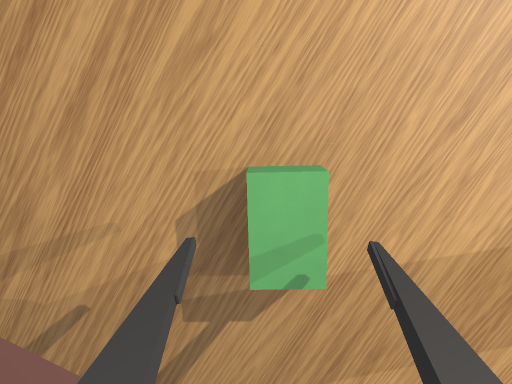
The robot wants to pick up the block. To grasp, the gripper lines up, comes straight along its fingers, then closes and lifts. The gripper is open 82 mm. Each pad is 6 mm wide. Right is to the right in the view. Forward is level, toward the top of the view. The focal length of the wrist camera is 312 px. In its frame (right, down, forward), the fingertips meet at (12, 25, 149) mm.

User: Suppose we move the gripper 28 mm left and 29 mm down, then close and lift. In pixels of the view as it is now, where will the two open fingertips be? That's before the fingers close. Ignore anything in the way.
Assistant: (158, 222) and (302, 225)

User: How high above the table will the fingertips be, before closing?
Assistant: 15 mm

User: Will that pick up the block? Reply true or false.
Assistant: false

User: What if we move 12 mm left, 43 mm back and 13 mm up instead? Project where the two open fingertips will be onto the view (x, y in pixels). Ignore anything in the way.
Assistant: (167, 338) and (343, 342)

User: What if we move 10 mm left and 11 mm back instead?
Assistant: (176, 262) and (345, 266)

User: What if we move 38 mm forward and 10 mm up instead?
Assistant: (187, 163) and (382, 167)
